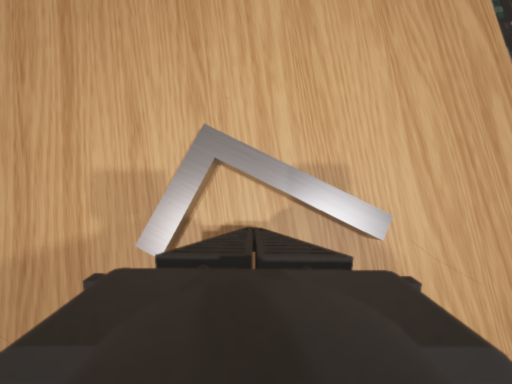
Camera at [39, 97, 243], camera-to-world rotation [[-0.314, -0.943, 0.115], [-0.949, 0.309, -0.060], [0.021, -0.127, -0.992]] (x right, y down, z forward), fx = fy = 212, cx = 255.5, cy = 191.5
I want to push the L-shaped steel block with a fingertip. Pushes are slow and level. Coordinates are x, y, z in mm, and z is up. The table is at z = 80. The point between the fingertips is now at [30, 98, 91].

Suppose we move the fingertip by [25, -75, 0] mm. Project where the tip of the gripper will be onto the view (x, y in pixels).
[339, 167]

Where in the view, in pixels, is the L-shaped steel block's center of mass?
[252, 188]

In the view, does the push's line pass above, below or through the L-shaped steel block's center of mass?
Below it

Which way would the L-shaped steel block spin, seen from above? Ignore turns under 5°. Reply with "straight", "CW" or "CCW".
CCW

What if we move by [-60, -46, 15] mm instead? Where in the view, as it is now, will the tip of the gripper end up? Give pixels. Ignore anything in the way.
[356, 304]

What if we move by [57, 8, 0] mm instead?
[218, 161]

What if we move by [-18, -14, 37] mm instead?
[289, 260]

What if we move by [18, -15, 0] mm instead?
[264, 201]
